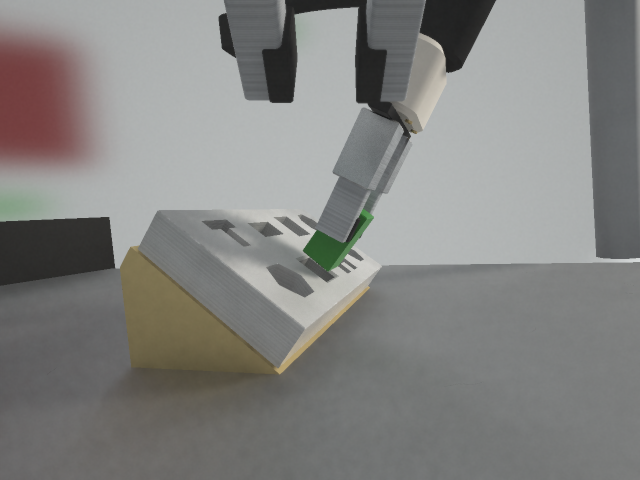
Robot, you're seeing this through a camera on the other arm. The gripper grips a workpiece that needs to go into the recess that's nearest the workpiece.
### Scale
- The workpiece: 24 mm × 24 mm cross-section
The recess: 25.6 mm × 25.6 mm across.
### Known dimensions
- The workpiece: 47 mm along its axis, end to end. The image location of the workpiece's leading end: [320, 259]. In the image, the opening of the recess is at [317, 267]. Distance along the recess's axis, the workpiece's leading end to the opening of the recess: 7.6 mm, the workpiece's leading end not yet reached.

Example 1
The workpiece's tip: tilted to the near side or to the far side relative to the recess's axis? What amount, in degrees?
2 degrees to the far side
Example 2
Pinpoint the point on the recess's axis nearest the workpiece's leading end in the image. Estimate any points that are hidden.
[323, 259]
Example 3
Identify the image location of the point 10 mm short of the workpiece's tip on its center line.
[328, 248]
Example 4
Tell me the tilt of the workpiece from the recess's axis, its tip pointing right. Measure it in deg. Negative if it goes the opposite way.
-2
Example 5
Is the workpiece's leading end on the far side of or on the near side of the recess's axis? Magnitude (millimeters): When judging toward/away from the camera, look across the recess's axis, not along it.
Can't tell exactly from this view: probably between 6.0 mm to the near side and 5.0 mm to the far side. I'd look again from closer, or from another side.
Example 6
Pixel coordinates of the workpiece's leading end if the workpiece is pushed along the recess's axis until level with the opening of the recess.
[315, 267]
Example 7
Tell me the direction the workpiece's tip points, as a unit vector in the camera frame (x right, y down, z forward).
[-0.55, 0.79, 0.28]
